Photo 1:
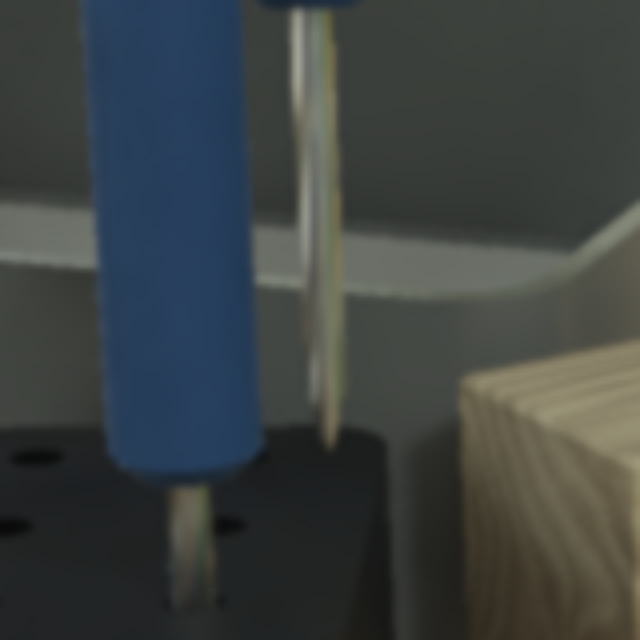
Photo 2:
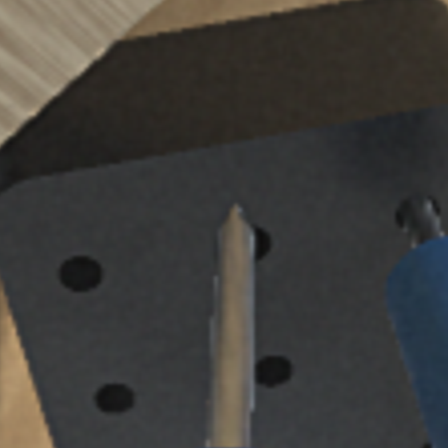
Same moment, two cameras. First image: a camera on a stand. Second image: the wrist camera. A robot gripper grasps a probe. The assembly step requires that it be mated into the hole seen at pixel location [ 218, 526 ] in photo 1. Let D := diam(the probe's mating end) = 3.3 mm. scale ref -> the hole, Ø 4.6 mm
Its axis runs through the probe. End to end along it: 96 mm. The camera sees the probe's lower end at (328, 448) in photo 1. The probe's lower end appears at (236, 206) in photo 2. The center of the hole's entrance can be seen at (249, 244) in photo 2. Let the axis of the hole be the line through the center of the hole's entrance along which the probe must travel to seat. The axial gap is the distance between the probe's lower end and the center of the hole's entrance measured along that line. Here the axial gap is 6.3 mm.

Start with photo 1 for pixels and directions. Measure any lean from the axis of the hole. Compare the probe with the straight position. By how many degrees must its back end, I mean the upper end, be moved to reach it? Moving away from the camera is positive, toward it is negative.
-7°

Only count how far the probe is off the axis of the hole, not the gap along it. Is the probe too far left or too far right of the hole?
right

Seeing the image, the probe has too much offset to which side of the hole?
The right
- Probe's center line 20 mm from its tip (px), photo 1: (318, 200)
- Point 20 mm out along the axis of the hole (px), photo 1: (206, 287)
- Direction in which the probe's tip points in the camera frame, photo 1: [0.02, 0.97, 0.23]
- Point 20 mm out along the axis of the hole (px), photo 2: (274, 371)
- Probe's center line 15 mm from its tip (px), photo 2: (232, 308)
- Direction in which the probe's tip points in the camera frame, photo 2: [0.00, -0.49, 0.87]
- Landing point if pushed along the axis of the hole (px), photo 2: (229, 171)
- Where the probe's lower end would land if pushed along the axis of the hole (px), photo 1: (332, 522)
